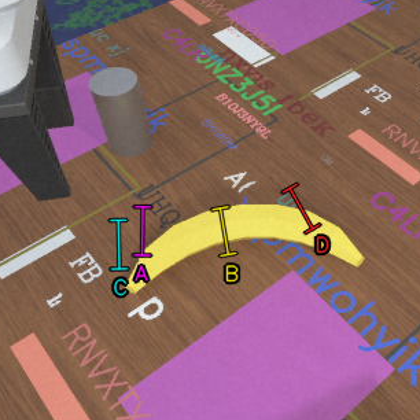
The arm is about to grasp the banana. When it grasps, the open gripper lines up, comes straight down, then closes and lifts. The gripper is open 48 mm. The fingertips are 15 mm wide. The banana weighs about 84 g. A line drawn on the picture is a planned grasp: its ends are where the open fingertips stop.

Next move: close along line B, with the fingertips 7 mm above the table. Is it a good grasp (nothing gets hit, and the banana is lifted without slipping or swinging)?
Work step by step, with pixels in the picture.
Open fingertips: [220, 208] and [228, 254]
Way in: clear.
The fingers overlap it by 19 mm from their tips.
Width at the pads: 30 mm
Once gripped, the pads press on it head-on.
Weight: about 84 g
Center of mass: [244, 233], 18 mm horizontally from the middle of where it's gripped
The pads can hold that.
Answer: Yes
